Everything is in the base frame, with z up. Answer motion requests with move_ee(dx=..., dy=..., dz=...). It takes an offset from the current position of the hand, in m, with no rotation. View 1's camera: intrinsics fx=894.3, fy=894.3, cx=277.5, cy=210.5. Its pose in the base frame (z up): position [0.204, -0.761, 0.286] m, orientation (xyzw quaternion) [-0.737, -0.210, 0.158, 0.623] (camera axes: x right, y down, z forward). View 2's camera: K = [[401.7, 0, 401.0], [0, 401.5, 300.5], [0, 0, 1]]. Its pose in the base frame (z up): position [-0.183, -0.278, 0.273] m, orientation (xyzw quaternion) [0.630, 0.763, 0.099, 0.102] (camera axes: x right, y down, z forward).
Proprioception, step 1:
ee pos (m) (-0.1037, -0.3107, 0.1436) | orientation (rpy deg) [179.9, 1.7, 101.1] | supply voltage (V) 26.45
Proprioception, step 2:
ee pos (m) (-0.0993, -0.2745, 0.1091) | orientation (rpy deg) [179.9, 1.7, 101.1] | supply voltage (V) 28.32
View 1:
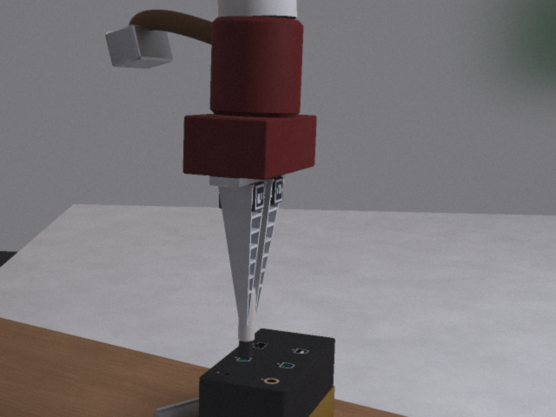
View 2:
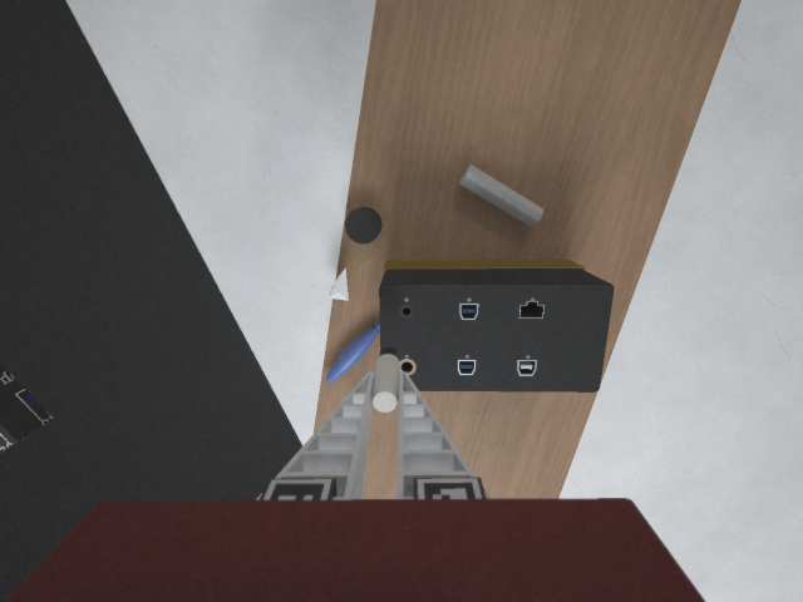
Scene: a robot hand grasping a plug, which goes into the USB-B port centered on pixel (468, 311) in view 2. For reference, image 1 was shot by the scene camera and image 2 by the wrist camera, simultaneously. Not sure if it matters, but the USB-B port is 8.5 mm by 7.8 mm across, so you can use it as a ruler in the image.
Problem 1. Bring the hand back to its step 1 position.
move_ee(dx=-0.0044, dy=-0.0362, dz=0.0345)
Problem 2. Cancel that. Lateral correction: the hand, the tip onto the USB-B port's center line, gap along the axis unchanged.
move_ee(dx=-0.0246, dy=0.0380, dz=0.0000)
